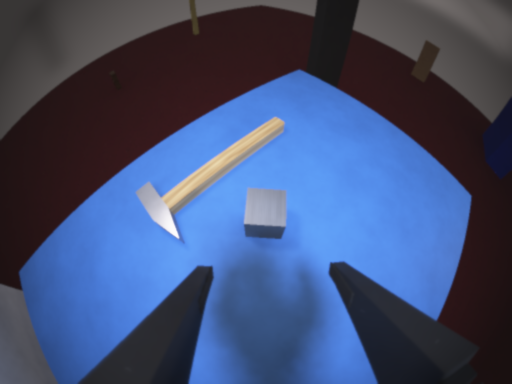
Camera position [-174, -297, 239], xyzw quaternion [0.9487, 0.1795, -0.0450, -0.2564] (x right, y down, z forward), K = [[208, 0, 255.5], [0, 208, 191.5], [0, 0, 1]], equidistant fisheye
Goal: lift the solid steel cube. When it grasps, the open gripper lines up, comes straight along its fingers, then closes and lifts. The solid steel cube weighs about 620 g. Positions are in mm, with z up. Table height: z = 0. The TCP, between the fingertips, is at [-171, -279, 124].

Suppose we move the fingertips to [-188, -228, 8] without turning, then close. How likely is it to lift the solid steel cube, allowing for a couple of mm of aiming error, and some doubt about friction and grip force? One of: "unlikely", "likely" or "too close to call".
unlikely
